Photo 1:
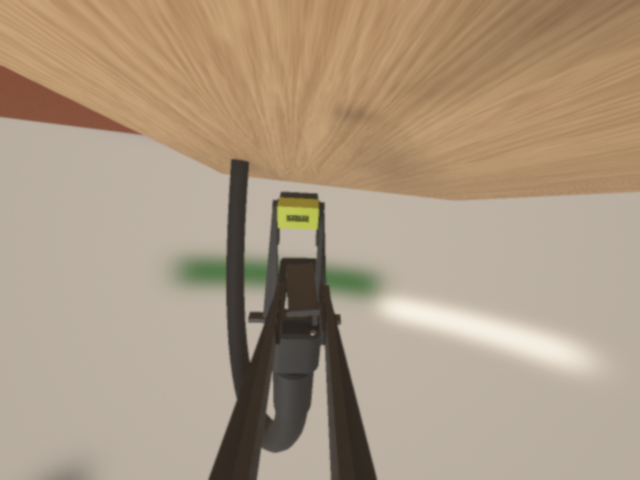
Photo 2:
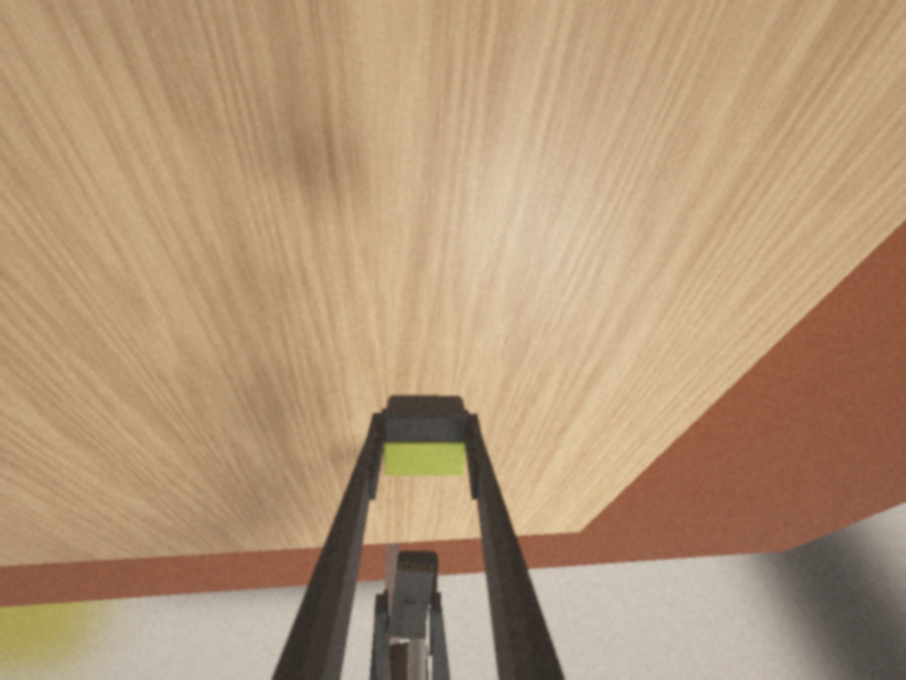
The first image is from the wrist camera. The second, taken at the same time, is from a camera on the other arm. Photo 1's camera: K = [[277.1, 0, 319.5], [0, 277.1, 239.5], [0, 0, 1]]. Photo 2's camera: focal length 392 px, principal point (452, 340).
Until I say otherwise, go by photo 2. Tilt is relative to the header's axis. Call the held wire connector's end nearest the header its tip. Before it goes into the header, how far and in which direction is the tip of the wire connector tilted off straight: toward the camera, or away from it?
10° away from the camera
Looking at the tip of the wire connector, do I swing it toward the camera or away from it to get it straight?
Toward
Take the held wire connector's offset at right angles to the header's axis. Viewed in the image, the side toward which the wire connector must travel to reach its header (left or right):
Right
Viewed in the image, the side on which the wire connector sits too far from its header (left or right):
Left
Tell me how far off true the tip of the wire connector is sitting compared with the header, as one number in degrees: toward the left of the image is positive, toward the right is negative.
-7°
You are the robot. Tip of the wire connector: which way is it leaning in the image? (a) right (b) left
a
